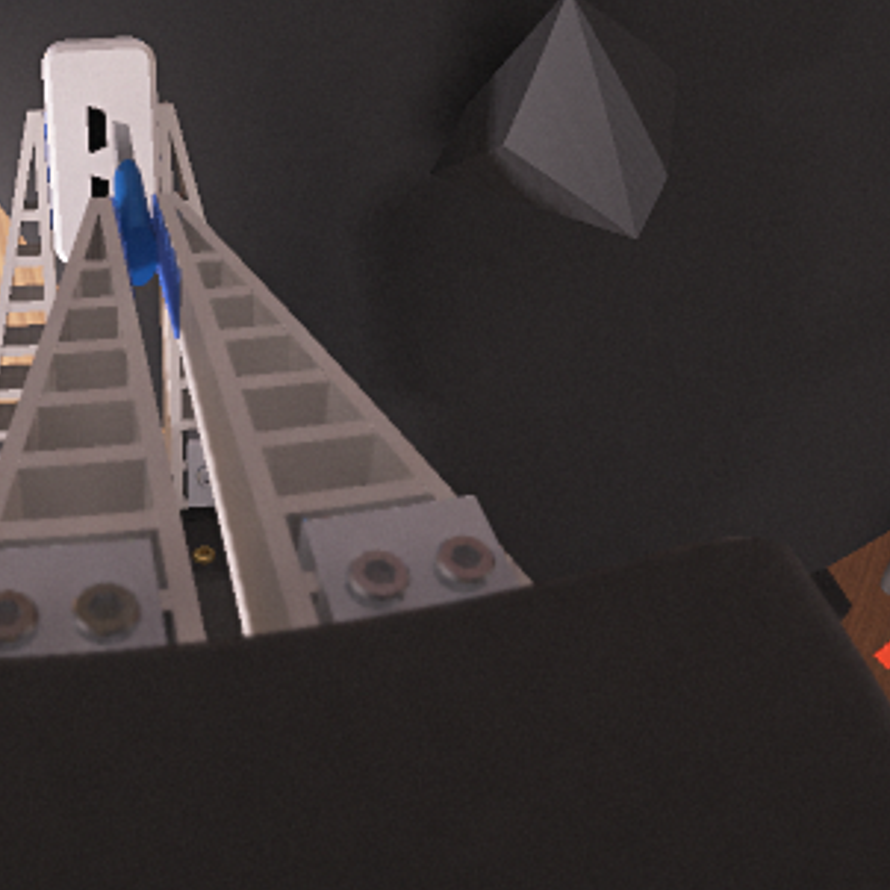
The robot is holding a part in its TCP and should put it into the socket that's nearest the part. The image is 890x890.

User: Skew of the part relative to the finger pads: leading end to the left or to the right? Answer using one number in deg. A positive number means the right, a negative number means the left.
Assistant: 2

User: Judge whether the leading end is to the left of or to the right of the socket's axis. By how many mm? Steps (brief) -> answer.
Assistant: Leading end at (120, 139), socket at (97, 129)
Gap along the axis ≈ 6.9 mm
Pushed straight in, it lands at (118, 134)
Its miss has a component of 21.7 px to the right
Scale that way ≈ 5.08 px/mm
Offset = 21.7 / 5.08 = 4.3 mm
So: 4.3 mm right

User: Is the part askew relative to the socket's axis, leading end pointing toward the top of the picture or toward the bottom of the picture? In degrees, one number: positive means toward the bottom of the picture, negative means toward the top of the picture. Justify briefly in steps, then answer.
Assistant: Leading end at (120, 139)
30 mm back along its center line: (134, 227)
If it were straight, that would be at (133, 170)
The difference has a component of 59.6 px toward the bottom of the picture
At about 6.16 px/mm, that's 59.6 / 6.16 = 9.7 mm
Its back end leans asin(9.7 / 30) = 19° that way, so its leading end points toward the top of the picture
So: -19

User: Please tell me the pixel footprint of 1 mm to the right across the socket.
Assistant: 5.1
